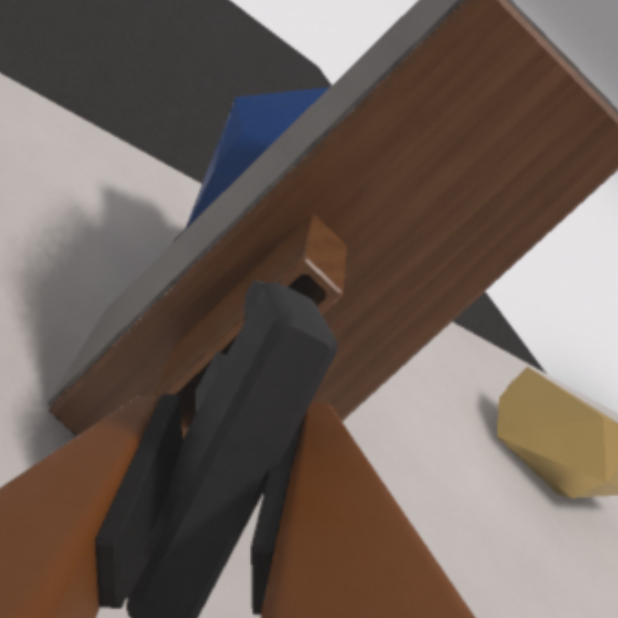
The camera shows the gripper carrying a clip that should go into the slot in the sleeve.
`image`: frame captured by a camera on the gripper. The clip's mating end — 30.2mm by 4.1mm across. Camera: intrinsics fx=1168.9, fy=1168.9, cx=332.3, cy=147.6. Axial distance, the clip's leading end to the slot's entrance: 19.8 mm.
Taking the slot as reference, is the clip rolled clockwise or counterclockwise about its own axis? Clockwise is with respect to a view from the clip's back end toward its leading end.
counterclockwise

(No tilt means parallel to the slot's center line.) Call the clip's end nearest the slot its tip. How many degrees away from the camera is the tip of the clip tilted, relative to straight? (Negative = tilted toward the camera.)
12°

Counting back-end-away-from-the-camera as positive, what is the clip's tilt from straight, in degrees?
-12 degrees

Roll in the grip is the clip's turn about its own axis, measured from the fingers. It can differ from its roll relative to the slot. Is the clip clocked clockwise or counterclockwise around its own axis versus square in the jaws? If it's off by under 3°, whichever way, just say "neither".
clockwise

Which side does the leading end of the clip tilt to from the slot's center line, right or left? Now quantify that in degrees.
6° left

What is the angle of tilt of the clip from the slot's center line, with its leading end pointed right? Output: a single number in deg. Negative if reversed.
-6

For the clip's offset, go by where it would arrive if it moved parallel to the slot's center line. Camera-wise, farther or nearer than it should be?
Nearer

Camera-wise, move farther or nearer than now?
Farther
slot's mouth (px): x=243, y=352
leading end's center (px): x=219, y=377
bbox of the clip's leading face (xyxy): [157, 279, 281, 475]
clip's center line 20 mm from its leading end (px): x=225, y=421
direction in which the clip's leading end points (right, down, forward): [-0.13, -0.06, 0.99]
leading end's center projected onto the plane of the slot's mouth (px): x=237, y=322
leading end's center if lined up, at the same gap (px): x=227, y=411
